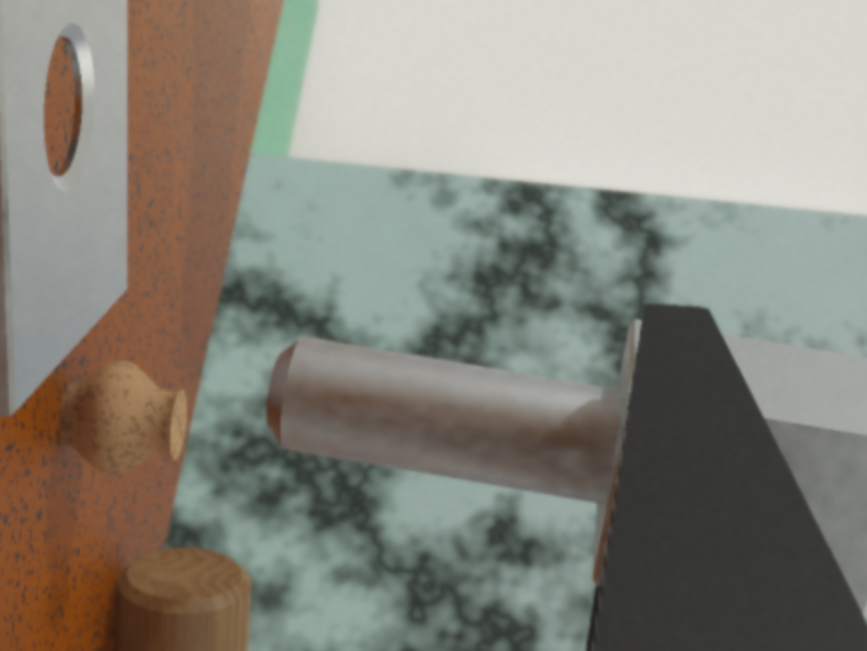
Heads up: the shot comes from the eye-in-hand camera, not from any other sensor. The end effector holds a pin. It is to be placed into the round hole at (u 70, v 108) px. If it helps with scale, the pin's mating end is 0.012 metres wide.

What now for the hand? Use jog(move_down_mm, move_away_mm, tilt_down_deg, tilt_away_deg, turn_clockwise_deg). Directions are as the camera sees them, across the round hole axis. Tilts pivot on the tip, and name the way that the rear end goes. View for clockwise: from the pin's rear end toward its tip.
jog(-25.0, -19.0, -3, 2, 0)
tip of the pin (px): (275, 389)
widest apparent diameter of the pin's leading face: 75 px
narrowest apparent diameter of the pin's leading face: 14 px
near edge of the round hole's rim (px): (48, 99)
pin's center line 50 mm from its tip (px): (750, 470)
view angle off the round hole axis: 72.8 deg
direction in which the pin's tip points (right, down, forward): [-0.98, -0.17, 0.07]
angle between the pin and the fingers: 83.7 deg
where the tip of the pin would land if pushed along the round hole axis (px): (105, 371)
